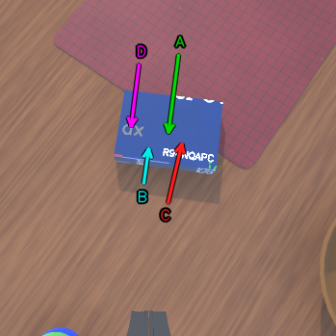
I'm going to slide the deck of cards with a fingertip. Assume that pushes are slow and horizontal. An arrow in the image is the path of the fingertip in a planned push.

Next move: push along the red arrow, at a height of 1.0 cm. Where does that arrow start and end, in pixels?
From [168, 202] to [181, 144]

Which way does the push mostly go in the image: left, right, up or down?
up

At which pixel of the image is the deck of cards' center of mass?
[168, 131]

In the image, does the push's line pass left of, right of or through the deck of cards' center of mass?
Right of it

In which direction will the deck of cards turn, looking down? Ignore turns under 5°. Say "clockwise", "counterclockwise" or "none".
counterclockwise
